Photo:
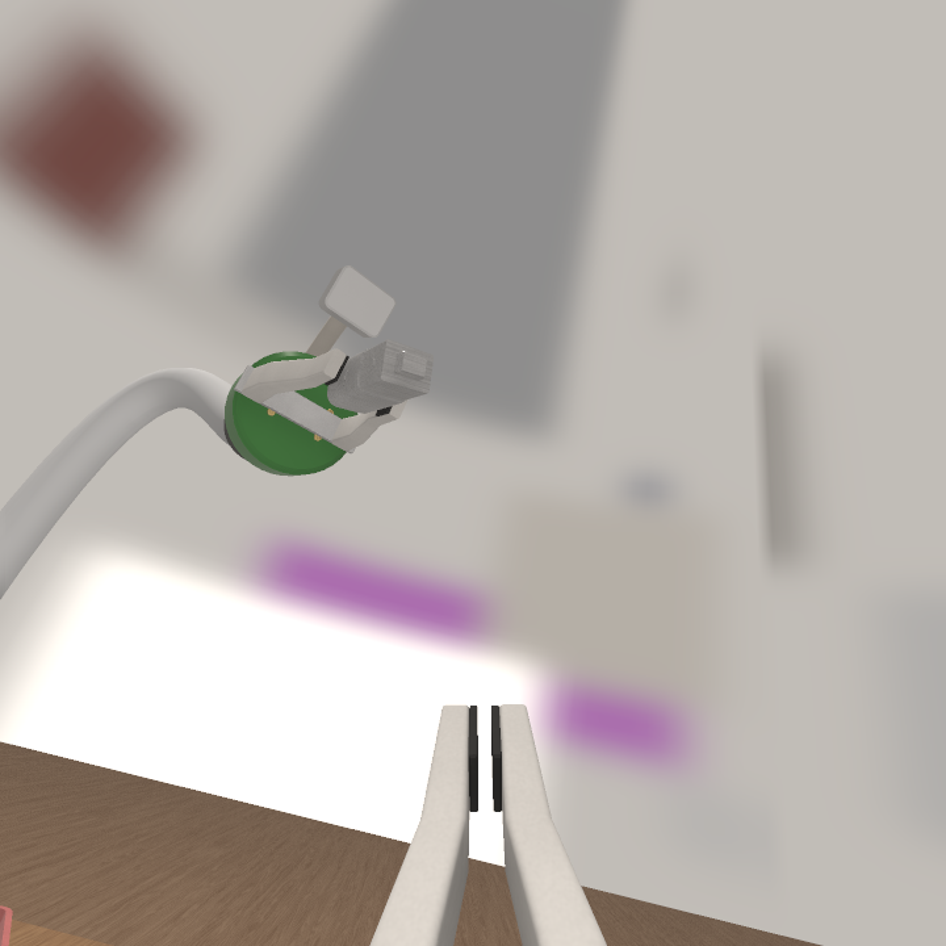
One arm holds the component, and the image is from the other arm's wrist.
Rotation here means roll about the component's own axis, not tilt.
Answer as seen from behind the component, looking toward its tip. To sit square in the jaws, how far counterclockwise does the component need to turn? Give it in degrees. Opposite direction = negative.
17

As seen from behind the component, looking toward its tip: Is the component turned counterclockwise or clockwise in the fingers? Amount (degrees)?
clockwise, 17°

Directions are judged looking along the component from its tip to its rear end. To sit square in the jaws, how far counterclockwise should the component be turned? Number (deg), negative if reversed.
-17

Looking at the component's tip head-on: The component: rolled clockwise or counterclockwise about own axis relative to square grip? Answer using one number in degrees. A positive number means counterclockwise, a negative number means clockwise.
17
